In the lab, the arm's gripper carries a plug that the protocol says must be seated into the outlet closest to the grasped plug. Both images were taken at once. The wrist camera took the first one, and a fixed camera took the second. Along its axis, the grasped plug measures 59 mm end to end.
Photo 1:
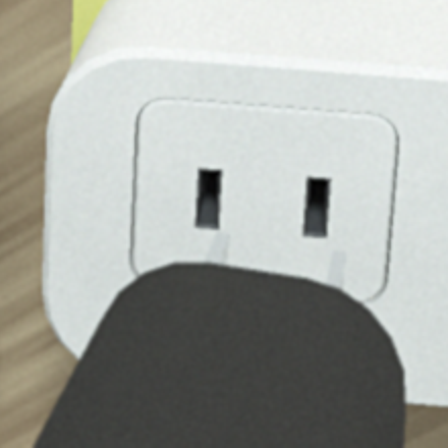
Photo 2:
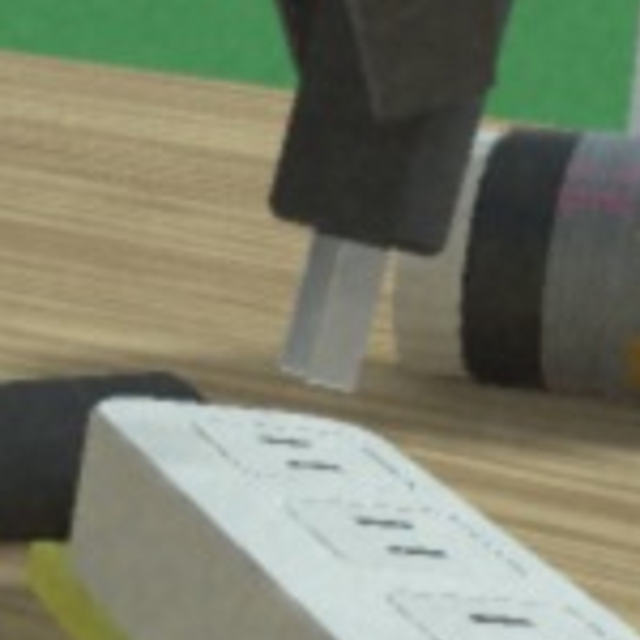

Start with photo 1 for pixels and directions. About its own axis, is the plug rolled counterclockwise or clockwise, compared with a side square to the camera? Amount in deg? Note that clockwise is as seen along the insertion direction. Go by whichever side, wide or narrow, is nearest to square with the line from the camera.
10.1° counterclockwise
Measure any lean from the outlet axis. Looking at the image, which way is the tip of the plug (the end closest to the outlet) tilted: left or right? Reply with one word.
right
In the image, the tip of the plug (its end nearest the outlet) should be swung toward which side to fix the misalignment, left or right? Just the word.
left
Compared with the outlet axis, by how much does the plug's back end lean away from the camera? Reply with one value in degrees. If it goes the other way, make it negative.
-6.7
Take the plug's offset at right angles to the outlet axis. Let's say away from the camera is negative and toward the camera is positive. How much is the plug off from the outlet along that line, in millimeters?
-0.7 mm
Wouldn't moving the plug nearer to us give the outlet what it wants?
Yes
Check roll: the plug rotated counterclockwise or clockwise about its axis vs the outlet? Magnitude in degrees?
1.0° clockwise
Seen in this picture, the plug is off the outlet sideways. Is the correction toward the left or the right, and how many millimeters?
Toward the left, 2.6 mm
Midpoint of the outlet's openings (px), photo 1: (262, 203)
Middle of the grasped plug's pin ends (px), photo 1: (278, 268)
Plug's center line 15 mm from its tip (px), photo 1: (255, 351)
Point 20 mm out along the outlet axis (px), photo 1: (248, 322)
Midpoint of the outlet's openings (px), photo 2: (299, 453)
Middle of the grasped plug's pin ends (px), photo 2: (314, 380)
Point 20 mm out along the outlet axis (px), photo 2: (327, 302)
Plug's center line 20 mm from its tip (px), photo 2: (355, 225)
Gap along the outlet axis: 10.4 mm
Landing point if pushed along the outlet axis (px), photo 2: (299, 457)
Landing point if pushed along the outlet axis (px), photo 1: (283, 211)
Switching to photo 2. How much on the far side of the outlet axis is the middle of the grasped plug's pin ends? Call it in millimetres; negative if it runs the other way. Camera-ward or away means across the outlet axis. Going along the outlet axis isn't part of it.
-2.7
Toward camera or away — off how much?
2.7 mm toward the camera.
